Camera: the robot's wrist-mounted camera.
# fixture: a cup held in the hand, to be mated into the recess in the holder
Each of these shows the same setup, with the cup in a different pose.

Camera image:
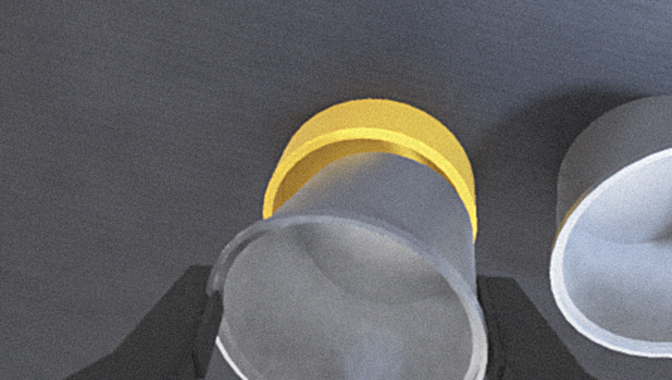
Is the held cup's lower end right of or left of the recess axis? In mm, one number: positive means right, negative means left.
4

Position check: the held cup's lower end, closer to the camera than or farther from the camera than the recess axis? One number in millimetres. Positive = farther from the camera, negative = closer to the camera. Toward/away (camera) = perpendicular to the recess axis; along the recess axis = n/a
-6

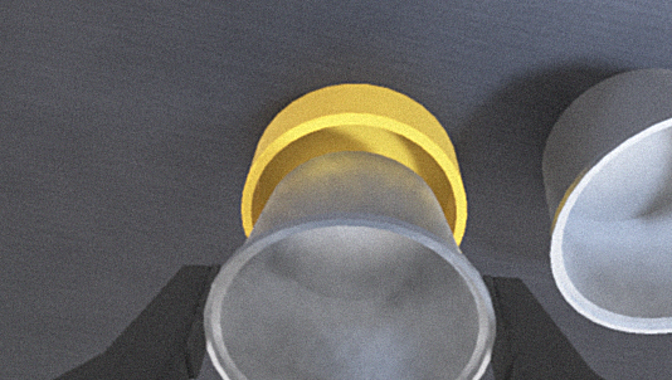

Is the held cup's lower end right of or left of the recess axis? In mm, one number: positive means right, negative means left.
0

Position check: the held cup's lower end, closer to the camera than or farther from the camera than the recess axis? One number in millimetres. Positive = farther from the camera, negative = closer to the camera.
0

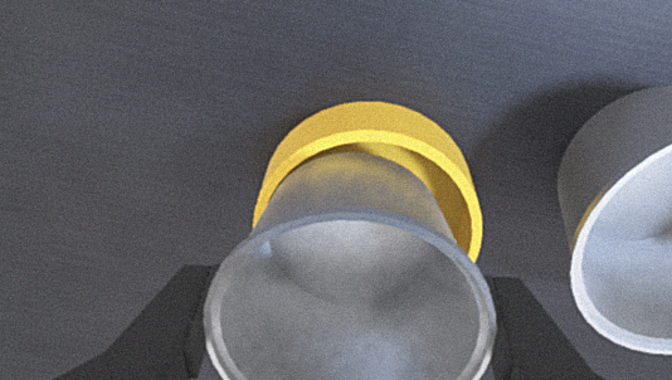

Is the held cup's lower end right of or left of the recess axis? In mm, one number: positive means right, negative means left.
-3

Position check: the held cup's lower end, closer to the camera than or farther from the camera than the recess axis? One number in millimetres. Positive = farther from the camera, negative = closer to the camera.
-1

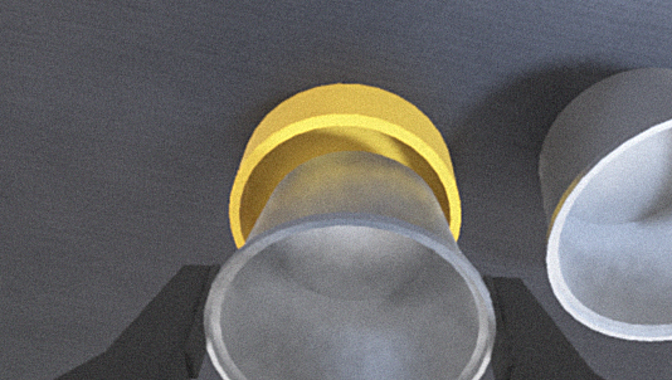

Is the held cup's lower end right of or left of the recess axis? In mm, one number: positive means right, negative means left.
2

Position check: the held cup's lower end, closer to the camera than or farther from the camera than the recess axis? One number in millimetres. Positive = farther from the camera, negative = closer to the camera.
1

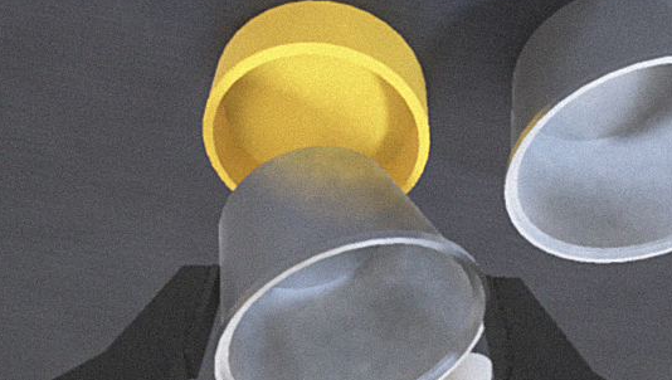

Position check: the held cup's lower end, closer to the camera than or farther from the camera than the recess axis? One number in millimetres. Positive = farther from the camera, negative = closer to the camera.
7

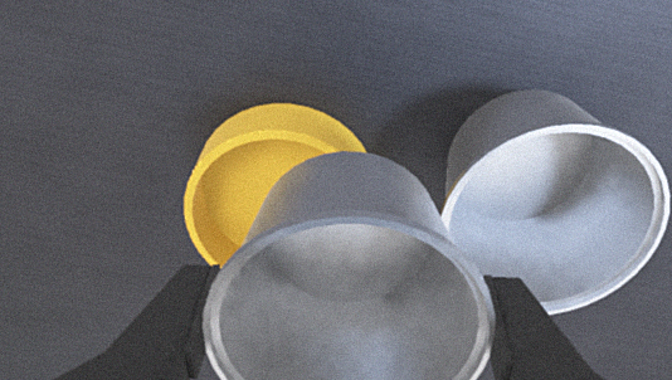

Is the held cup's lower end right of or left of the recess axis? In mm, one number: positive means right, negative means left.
16

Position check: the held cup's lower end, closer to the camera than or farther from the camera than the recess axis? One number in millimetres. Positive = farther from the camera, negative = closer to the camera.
-14

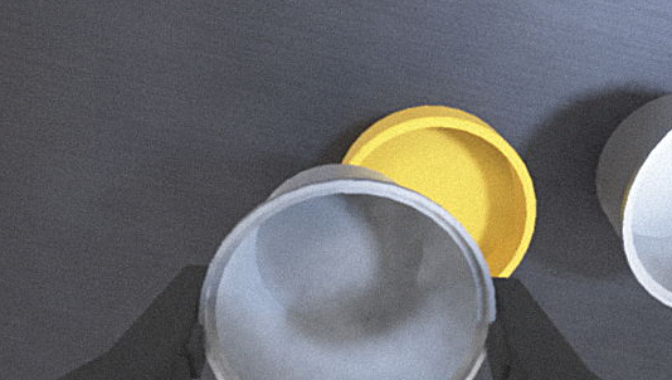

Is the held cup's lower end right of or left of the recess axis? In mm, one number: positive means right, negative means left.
-22

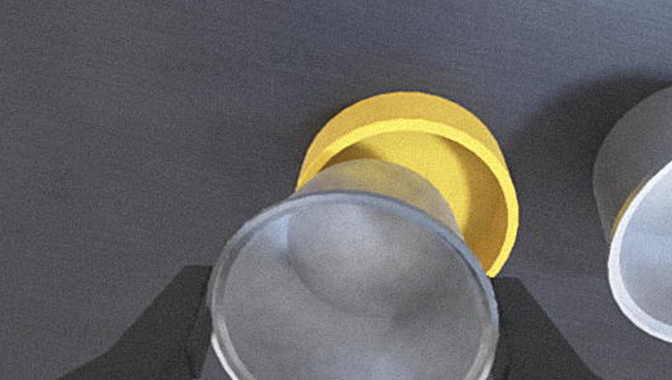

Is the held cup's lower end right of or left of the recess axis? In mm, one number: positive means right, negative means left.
-7

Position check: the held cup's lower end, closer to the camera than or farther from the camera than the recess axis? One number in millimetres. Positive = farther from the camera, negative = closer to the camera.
2
